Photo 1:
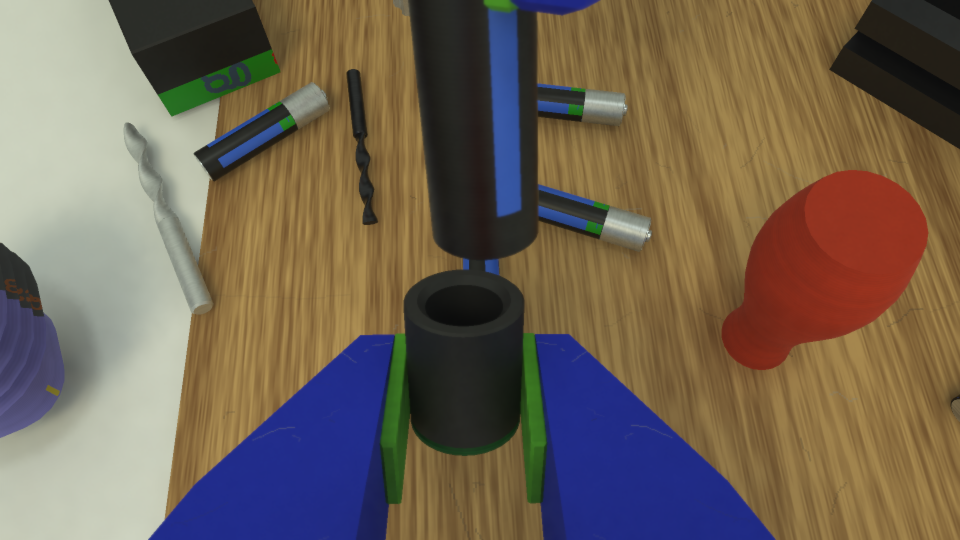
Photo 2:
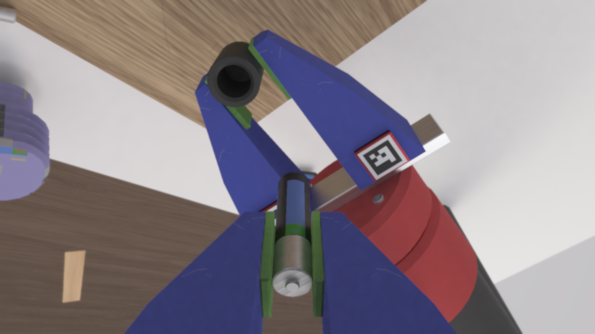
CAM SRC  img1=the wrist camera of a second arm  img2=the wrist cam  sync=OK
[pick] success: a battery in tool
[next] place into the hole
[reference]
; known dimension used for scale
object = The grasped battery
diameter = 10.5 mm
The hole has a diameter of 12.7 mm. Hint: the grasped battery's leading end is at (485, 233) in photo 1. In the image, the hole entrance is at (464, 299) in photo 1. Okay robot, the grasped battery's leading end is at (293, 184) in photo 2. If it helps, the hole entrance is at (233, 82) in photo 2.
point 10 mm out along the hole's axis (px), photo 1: (463, 245)
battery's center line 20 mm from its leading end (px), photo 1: (474, 30)
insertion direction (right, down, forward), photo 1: [0.00, 0.86, 0.51]
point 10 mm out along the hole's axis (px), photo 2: (229, 91)
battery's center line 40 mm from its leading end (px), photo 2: (292, 271)
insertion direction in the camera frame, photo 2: [0.00, -0.46, 0.89]
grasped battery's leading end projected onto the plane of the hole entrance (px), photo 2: (294, 146)
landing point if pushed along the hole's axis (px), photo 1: (484, 454)
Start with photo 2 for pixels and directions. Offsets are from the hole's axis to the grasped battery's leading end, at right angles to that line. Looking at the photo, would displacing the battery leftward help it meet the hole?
Yes
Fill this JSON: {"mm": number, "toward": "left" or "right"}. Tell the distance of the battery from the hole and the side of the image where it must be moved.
{"mm": 27.1, "toward": "left"}
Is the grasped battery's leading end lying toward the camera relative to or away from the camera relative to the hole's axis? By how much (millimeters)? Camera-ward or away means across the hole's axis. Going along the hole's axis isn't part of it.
away, 21.2 mm
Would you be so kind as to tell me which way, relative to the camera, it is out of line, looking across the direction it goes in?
Away from the camera
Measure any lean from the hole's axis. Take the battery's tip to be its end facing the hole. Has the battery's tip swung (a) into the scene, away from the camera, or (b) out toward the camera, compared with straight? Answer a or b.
b
